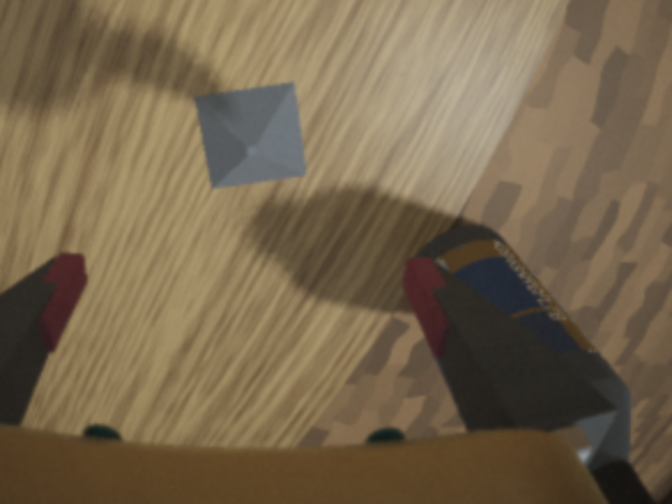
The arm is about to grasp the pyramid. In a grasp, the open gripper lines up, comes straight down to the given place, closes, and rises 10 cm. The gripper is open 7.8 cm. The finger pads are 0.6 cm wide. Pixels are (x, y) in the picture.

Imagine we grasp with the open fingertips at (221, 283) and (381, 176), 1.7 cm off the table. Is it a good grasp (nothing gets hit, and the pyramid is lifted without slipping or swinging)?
No.
